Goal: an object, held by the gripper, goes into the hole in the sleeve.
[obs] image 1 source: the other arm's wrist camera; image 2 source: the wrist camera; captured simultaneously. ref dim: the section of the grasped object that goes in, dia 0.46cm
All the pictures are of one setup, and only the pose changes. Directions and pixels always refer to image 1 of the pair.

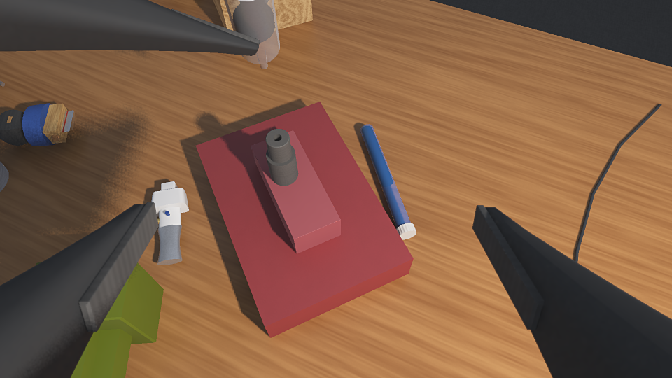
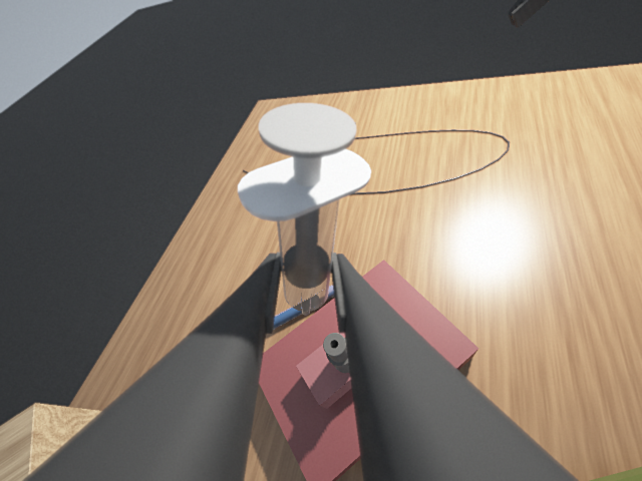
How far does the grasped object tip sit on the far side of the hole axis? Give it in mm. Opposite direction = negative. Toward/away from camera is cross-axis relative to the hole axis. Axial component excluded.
+2
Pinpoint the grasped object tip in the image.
(264, 65)
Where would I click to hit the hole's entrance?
(277, 137)

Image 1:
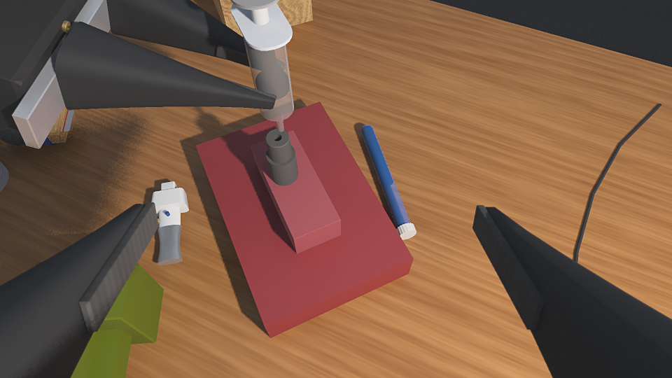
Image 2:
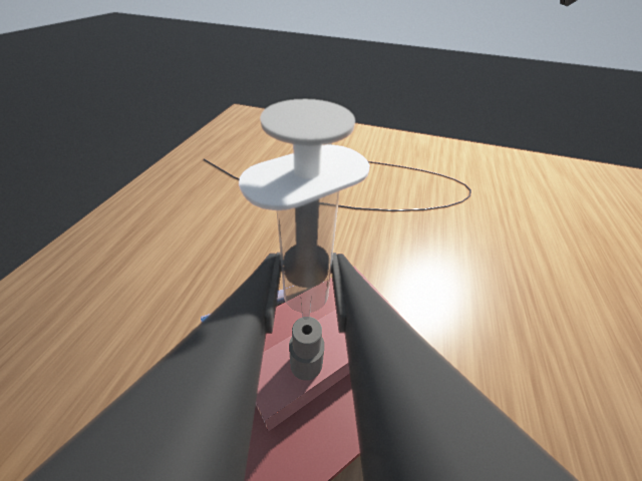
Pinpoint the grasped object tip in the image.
(280, 129)
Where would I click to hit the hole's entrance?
(277, 137)

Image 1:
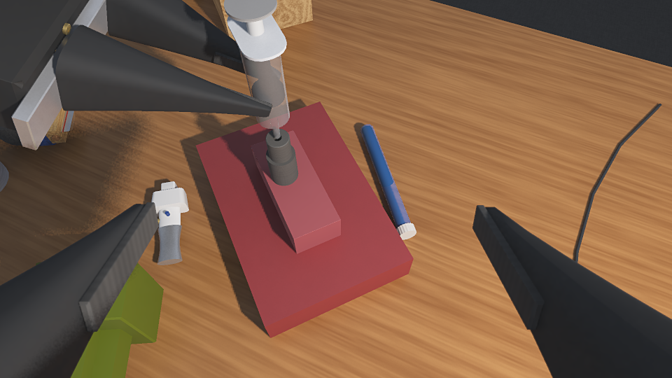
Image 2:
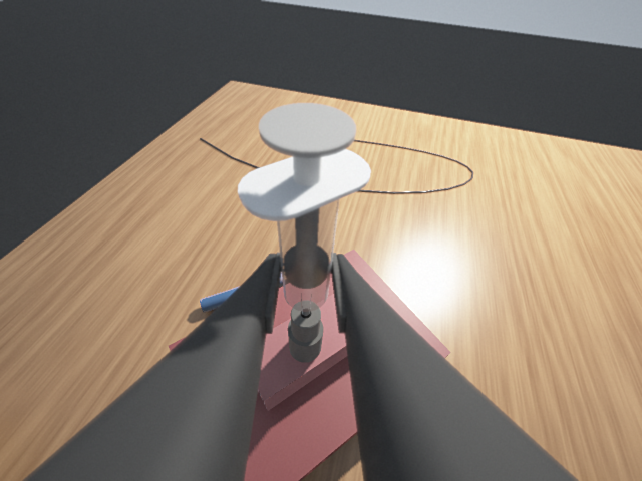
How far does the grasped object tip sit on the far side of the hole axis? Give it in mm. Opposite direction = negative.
0
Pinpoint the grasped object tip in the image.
(277, 136)
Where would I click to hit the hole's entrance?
(277, 137)
